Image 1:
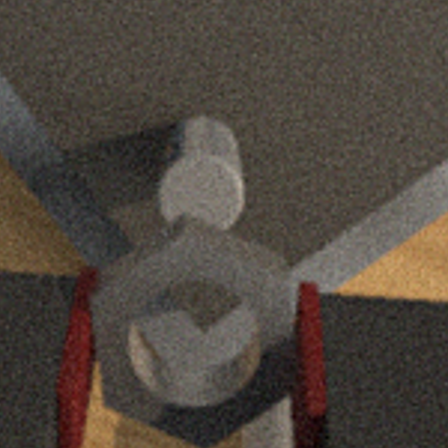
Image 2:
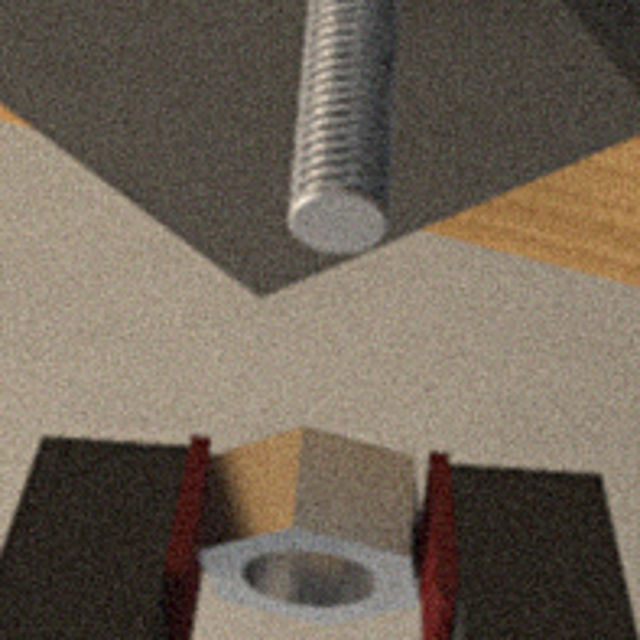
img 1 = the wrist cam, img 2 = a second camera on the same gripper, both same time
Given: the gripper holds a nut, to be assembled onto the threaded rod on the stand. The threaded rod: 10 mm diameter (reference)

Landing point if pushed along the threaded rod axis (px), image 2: (339, 191)
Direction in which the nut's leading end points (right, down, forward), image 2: [0.10, -0.84, 0.53]
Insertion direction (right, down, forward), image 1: [0.05, -0.19, 0.98]
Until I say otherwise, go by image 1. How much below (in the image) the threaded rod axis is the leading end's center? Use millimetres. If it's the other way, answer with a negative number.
4.9
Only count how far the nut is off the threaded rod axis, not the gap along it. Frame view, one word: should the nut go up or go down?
up
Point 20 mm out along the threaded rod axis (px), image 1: (198, 235)
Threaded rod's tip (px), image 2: (338, 224)
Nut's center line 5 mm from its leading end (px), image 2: (313, 538)
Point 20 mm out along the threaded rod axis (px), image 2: (325, 403)
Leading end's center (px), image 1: (194, 314)
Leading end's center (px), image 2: (318, 481)
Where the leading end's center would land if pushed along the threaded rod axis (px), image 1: (198, 239)
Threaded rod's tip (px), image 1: (199, 196)
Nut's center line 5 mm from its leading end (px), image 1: (195, 331)
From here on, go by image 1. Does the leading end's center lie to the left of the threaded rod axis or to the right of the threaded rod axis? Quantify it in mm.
0.2 mm left
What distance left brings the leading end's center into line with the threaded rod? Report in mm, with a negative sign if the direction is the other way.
-0.2
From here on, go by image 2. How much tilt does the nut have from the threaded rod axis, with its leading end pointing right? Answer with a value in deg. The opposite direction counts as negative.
1
